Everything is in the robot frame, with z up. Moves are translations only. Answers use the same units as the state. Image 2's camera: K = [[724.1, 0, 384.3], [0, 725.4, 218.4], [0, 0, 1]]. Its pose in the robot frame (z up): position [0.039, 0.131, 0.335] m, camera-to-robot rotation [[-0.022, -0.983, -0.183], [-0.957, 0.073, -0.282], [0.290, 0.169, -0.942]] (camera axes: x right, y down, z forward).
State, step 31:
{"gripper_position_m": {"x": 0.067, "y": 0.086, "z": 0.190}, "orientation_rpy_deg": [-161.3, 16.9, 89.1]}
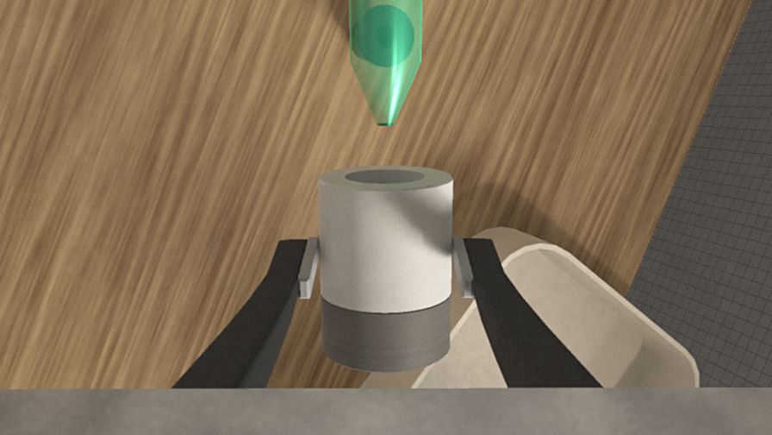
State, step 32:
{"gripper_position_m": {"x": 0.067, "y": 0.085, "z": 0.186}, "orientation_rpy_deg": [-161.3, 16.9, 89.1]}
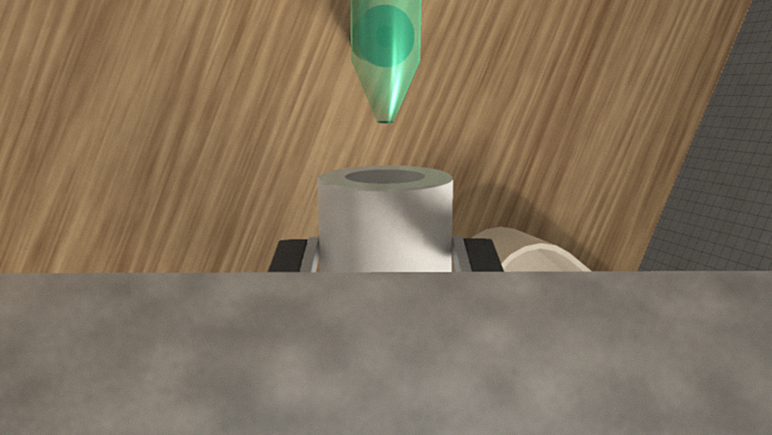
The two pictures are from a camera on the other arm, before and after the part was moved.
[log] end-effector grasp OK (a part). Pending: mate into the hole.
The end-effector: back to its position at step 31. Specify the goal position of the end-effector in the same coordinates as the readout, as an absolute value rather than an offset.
{"x": 0.067, "y": 0.086, "z": 0.190}
